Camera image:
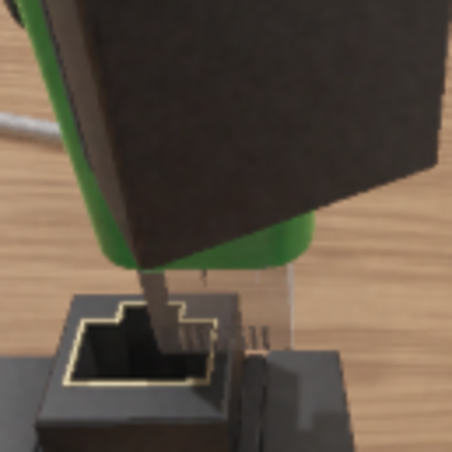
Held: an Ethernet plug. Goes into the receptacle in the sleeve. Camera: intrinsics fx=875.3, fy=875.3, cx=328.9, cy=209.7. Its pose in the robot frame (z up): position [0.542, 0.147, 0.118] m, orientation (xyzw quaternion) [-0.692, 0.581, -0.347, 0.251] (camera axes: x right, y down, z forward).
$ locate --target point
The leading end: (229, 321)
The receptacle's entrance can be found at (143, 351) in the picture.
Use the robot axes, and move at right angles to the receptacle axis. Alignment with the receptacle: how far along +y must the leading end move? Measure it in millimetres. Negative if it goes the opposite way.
8

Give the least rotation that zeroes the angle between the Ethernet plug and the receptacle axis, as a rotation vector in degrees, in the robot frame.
[-1, 9, -2]

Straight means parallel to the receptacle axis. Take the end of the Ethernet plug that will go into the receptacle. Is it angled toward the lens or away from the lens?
Away from the lens

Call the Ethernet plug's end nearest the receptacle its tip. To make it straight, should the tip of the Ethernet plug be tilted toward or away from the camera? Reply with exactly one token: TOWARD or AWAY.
TOWARD

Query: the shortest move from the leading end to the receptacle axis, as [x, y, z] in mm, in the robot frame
[-1.0, 8.0, -1.6]

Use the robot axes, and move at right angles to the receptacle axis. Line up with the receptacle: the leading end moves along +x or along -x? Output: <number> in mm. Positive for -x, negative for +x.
1

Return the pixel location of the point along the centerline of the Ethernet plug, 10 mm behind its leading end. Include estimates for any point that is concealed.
(217, 251)

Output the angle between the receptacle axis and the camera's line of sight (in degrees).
43

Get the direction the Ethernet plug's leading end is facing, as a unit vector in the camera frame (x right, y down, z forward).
[0.01, 0.66, 0.75]

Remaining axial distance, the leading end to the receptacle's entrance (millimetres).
4 mm

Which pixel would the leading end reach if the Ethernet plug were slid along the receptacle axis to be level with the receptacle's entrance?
(232, 348)

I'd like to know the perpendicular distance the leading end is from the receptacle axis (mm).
8
